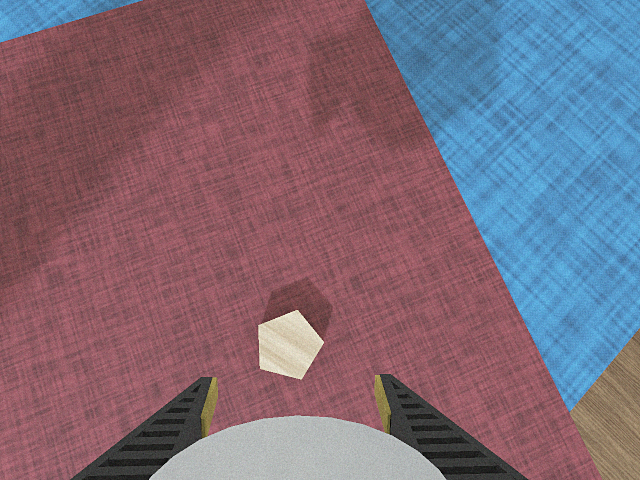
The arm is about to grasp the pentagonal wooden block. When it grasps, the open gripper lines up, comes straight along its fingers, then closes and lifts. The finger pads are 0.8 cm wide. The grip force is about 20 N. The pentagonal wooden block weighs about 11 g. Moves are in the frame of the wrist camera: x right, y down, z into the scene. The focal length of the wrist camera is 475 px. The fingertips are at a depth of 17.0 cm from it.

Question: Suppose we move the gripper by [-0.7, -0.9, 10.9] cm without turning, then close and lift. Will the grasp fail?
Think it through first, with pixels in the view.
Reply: Open fingertips: [246, 312] and [341, 312]
Their height above the table: 1.9 cm
Way in: clear.
The fingers overlap it by 0.2 cm from their tips.
They meet a corner or a slope.
That's too steep for friction to hold.
Answer: Yes

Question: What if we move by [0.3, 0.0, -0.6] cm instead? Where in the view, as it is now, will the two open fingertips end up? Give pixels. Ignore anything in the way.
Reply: [222, 392] and [384, 389]

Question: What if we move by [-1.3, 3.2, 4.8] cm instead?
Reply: [212, 423] and [334, 420]

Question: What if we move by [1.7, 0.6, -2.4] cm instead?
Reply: [257, 431] and [439, 427]

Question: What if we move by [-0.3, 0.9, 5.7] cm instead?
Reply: [236, 369] and [354, 367]
